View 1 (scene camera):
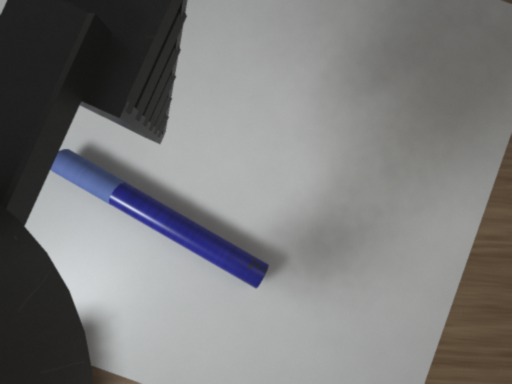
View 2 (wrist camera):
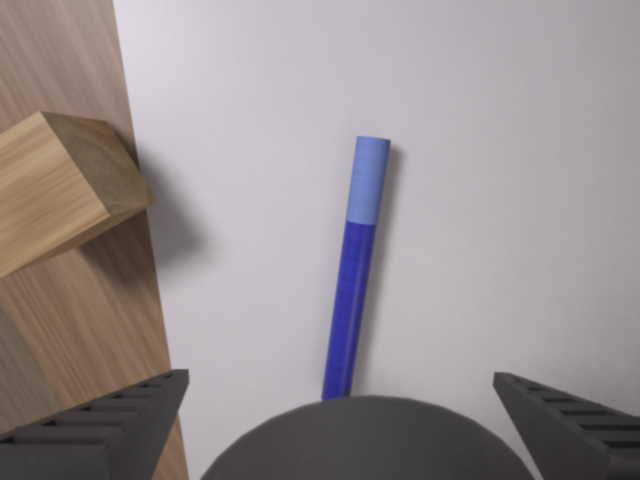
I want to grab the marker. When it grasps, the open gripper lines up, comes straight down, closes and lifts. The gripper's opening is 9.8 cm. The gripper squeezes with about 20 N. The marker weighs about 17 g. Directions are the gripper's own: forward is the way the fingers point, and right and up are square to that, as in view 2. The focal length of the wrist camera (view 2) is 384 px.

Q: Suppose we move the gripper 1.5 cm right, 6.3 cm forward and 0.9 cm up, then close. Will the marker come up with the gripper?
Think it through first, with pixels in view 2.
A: Open fingertips: (262, 283) and (467, 286)
Their height above the table: 2.2 cm
Way in: clear.
Between the pads: nothing. They close 0.6 cm short of it.
Answer: No
